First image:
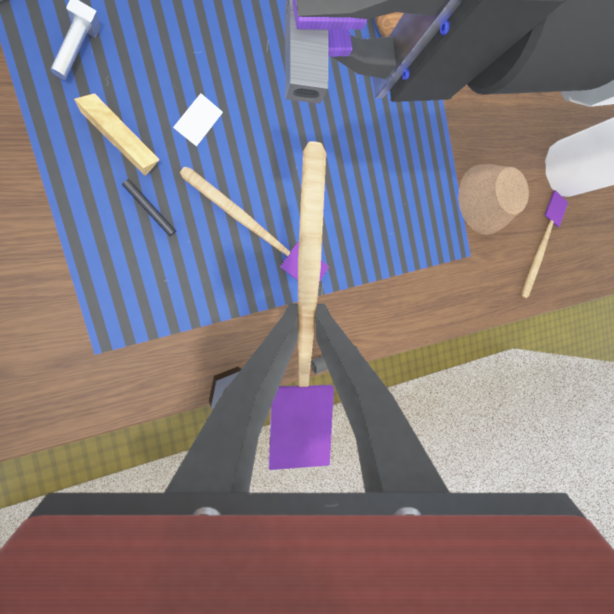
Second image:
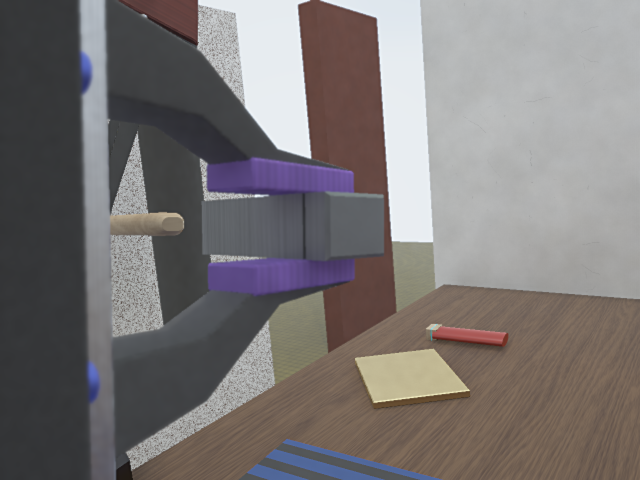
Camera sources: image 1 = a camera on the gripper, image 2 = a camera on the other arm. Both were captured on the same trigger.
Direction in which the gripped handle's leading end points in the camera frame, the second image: [0.66, 0.01, -0.75]
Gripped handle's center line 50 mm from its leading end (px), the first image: (309, 252)
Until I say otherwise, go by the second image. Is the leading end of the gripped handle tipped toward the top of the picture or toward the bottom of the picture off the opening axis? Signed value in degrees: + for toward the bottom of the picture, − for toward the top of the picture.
0
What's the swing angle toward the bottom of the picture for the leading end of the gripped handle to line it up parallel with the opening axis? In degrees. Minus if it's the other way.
0
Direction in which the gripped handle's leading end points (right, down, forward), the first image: [0.05, -1.00, -0.05]
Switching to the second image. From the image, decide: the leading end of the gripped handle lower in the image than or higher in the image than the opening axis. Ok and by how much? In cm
Higher, 0.11 cm
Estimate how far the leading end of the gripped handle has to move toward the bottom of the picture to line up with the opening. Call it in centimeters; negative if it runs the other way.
0.11
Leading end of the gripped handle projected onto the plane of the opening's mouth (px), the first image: (315, 94)
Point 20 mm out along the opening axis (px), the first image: (306, 138)
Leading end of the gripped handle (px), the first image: (315, 143)
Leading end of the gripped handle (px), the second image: (173, 224)
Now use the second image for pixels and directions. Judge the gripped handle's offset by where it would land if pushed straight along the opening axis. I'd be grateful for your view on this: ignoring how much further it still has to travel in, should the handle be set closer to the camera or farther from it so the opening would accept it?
farther
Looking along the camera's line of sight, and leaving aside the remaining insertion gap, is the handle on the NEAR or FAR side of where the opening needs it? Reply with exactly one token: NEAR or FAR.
NEAR
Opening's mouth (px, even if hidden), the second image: (231, 227)
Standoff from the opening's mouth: 2.24 cm
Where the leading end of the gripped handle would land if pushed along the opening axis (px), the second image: (218, 223)
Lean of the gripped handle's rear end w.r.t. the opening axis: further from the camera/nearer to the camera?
Further
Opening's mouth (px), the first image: (306, 94)
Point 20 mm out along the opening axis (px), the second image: (190, 227)
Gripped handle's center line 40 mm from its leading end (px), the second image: (118, 225)
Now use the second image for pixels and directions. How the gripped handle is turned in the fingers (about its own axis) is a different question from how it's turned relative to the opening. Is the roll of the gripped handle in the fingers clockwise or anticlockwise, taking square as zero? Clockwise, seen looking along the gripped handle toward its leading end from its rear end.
Clockwise
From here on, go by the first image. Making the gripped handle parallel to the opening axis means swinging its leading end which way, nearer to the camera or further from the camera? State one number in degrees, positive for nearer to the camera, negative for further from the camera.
1
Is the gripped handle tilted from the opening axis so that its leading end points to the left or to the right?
Right
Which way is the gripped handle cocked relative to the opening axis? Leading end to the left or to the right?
Right
